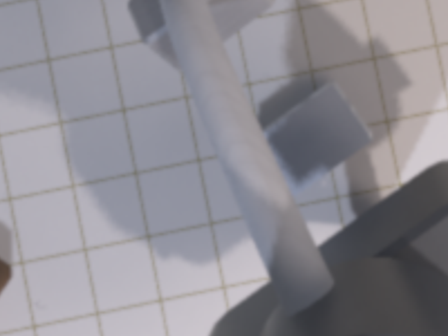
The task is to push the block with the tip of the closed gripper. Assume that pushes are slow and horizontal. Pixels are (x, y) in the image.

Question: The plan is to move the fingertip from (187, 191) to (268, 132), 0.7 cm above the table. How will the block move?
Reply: It slides, and turns clockwise by about 20° (seen from above).
